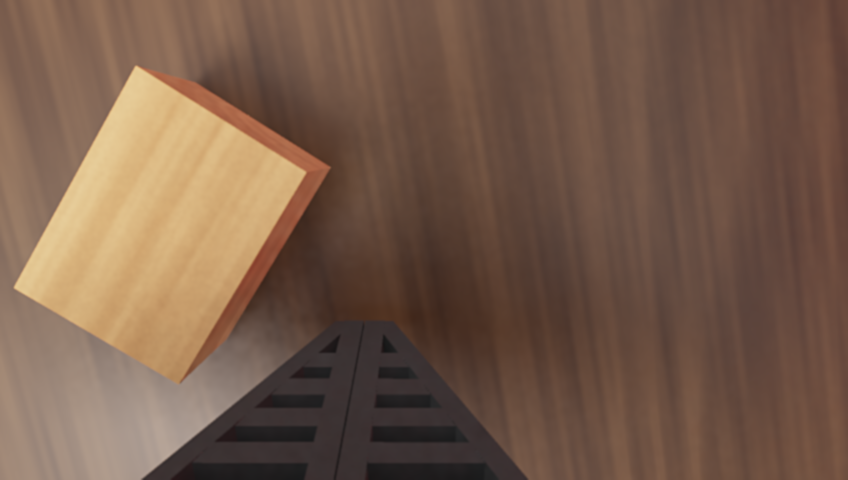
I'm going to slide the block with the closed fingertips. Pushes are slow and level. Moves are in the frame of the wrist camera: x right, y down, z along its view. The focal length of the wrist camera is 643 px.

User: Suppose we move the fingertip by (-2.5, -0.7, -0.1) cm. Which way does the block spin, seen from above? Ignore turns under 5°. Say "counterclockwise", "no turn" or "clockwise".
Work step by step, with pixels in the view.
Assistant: The push goes from (365, 344) to (210, 301).
In the view, it goes mostly left.
The center of mass is at (187, 221). Projected to the push's height, it's at (192, 220).
The push's line passes below the center of mass.
Pushing left, below the center of mass, turns it clockwise.
Answer: clockwise

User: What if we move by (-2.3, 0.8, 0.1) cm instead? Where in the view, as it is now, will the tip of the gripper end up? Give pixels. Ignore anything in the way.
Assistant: (222, 390)
